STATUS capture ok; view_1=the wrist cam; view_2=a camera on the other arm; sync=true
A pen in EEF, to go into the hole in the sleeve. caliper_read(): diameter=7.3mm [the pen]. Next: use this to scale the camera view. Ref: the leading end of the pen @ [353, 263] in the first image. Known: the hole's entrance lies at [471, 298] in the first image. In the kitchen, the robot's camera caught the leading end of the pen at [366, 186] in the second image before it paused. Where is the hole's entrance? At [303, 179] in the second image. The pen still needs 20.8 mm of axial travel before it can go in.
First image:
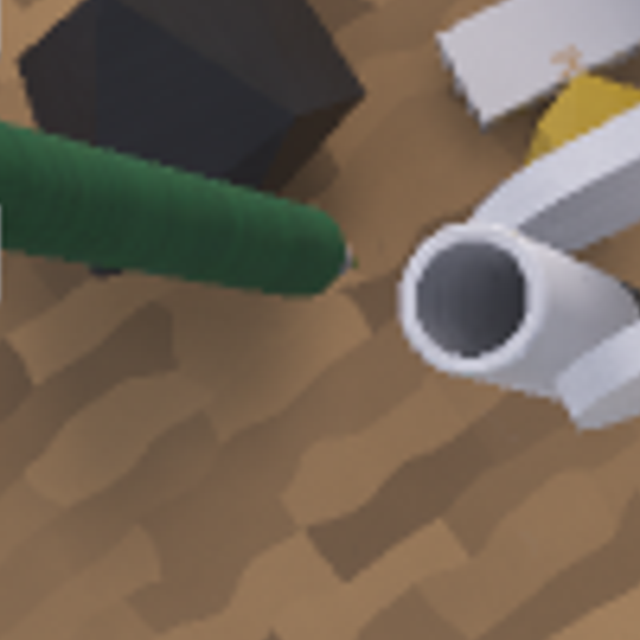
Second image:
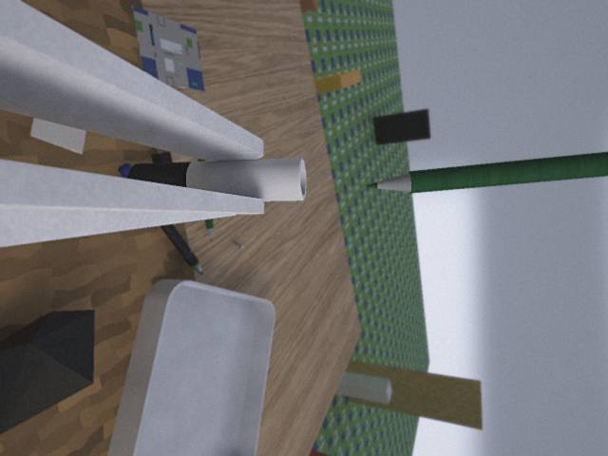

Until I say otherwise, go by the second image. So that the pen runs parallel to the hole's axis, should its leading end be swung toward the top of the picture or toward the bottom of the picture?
Up
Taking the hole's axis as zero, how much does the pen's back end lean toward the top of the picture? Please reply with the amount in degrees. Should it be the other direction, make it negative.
+4
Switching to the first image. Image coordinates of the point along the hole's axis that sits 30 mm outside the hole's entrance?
[360, 260]
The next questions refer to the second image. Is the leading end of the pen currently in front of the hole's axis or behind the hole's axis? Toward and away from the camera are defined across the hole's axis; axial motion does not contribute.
Behind
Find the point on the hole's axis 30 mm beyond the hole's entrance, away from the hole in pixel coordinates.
[395, 176]
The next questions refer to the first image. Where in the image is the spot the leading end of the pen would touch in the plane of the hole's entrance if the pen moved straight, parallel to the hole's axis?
[430, 289]
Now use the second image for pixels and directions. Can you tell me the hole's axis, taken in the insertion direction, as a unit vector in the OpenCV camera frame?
[-0.99, 0.01, 0.16]
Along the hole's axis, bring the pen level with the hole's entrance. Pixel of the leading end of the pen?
[304, 187]
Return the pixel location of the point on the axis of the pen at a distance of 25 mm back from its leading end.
[445, 179]
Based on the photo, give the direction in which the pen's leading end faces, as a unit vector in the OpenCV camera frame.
[-0.98, 0.07, 0.18]
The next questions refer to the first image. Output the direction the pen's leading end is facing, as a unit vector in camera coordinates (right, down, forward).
[0.33, -0.01, 0.94]
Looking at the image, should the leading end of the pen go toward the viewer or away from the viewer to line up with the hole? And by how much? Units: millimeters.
4.0 mm toward
